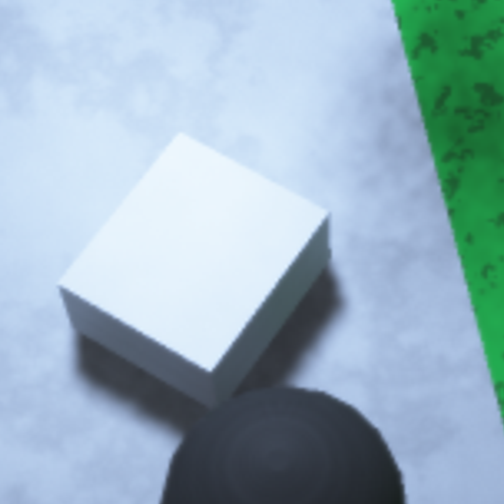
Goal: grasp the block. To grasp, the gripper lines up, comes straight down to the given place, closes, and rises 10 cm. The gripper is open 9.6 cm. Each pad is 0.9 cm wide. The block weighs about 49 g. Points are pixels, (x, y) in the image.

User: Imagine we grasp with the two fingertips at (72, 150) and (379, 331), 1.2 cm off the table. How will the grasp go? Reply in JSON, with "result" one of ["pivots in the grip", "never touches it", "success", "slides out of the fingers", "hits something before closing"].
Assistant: {"result": "success"}
